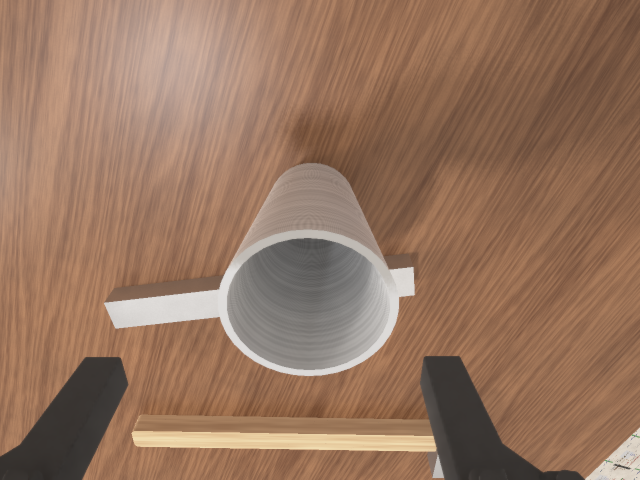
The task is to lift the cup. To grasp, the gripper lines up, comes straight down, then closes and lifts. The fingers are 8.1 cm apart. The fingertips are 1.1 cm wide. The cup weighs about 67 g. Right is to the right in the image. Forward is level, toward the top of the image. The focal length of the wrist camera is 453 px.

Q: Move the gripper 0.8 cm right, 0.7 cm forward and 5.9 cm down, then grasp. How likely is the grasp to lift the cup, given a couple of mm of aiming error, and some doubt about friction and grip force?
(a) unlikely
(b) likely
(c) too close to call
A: c
